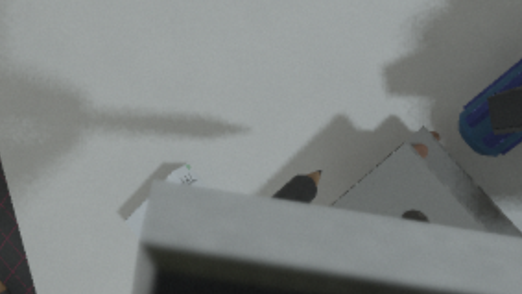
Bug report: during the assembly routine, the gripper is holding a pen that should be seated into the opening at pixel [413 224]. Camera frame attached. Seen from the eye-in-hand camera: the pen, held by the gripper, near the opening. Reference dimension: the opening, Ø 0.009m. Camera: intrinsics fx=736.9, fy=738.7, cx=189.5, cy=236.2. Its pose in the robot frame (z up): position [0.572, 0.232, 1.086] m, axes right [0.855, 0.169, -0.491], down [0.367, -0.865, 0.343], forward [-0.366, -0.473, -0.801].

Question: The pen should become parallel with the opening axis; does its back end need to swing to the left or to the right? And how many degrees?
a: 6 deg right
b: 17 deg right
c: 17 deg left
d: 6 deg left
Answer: d
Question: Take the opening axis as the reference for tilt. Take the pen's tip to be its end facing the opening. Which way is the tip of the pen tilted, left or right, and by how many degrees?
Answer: Left, 6 degrees
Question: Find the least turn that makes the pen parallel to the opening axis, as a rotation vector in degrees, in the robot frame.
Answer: [3, -5, 0]
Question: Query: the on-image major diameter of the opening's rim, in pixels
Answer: 30
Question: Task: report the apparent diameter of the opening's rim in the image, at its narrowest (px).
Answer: 27
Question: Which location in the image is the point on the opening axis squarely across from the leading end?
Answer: (403, 237)
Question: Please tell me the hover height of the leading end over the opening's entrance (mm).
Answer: 11
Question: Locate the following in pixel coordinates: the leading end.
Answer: (320, 171)
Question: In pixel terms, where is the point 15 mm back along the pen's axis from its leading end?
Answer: (307, 184)
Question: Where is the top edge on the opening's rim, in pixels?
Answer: (414, 211)
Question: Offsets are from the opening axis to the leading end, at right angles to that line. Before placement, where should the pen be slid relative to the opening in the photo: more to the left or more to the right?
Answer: It should be slid more to the right.
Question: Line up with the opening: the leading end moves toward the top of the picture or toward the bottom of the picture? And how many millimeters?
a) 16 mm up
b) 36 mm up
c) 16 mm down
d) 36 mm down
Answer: c
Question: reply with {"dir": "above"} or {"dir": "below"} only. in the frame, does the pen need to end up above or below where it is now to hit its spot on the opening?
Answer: {"dir": "below"}
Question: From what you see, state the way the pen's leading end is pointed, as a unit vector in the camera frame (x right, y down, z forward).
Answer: [0.40, -0.32, 0.86]
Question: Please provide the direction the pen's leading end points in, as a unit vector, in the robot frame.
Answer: [-0.09, -0.06, -0.99]
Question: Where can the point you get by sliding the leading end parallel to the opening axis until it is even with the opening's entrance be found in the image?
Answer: (332, 161)
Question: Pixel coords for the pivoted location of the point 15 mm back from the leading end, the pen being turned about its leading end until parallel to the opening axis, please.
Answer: (302, 185)
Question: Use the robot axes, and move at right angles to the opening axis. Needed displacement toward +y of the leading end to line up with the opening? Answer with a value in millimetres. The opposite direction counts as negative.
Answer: -10
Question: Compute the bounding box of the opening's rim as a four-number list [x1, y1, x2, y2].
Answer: [398, 210, 428, 238]
